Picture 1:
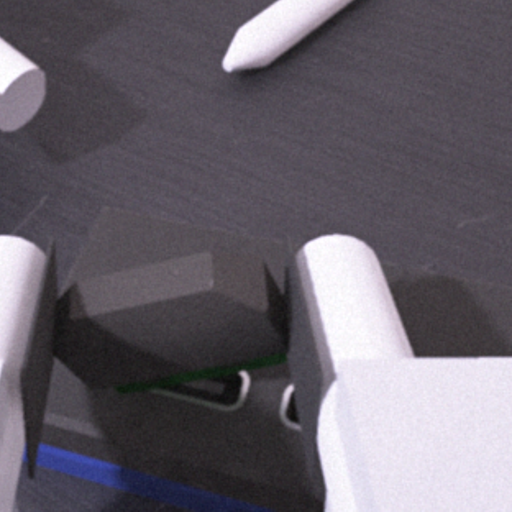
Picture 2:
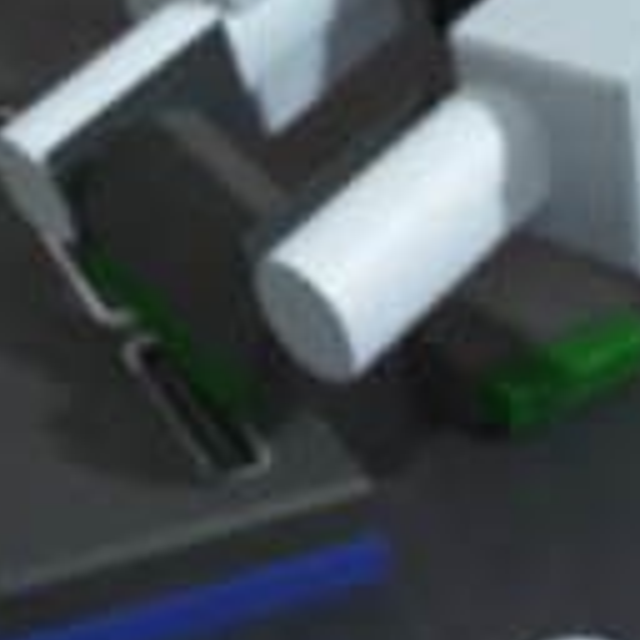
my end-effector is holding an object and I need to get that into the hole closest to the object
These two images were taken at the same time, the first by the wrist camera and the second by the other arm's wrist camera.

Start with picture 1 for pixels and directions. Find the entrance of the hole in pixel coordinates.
(155, 369)
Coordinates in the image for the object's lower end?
(200, 362)
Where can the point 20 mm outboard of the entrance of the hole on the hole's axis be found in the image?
(143, 294)
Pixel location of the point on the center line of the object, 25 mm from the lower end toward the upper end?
(141, 287)
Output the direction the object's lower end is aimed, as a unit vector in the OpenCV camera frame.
[0.36, 0.60, 0.71]
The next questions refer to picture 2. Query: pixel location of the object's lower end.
(169, 331)
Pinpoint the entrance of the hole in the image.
(194, 402)
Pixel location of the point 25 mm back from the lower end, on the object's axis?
(227, 168)
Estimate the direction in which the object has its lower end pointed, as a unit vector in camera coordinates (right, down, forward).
[-0.29, 0.69, 0.66]
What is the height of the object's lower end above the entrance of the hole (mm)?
5 mm
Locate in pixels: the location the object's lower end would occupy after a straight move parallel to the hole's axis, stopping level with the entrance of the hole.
(170, 368)
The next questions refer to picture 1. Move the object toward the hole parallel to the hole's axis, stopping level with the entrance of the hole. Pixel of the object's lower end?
(202, 381)
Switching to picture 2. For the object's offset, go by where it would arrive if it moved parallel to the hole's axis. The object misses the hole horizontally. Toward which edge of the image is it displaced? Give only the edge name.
left
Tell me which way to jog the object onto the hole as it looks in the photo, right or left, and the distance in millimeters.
Right, 3 millimeters
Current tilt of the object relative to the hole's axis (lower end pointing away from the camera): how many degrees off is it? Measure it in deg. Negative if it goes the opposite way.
+8
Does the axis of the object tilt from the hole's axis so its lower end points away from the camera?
Yes
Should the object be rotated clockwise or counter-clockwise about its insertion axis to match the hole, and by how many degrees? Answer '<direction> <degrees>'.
clockwise 19
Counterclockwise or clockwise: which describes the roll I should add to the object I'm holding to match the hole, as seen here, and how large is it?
Clockwise, 19°.
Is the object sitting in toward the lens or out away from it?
out
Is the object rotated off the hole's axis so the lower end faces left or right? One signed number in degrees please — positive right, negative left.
-17
